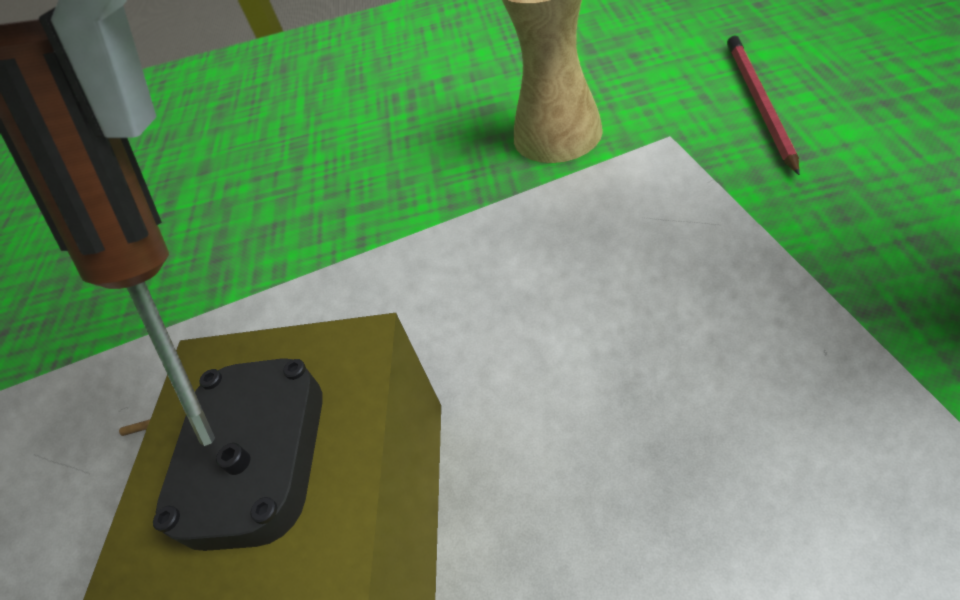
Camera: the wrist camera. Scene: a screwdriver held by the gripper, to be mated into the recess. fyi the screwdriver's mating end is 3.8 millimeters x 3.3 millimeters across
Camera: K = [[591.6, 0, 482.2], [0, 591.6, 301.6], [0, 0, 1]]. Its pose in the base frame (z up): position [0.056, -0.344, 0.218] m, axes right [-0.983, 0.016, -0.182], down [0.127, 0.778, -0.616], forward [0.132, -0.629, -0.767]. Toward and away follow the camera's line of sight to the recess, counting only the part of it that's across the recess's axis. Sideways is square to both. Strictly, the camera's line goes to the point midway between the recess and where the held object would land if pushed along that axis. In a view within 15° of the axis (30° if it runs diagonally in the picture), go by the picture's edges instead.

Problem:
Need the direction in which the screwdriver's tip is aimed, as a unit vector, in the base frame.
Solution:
[0.08, 0.35, -0.94]
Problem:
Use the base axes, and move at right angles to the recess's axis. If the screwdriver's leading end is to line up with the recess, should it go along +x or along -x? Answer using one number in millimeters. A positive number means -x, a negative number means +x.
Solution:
1.1
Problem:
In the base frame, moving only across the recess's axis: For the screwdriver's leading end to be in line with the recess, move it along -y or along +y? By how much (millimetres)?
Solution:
+y, 0.1 mm
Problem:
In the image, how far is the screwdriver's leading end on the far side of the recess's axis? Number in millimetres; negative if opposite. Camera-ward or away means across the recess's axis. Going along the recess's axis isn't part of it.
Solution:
0.9
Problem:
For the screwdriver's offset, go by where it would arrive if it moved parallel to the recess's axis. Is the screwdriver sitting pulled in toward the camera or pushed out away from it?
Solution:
Pushed out away from the camera, 0.9 mm.
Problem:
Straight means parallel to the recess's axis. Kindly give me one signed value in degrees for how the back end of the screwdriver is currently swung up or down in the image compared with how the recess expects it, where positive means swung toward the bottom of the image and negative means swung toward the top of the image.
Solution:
-18.9°
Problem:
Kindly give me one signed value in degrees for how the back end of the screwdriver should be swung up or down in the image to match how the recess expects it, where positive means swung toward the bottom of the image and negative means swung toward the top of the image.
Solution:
+18.9°
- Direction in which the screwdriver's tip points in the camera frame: [0.10, 0.85, 0.51]
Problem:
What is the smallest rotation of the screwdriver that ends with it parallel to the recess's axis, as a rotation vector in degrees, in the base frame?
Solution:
[-20, 4, 0]
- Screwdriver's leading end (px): (207, 441)
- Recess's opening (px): (227, 454)
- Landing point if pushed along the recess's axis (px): (224, 454)
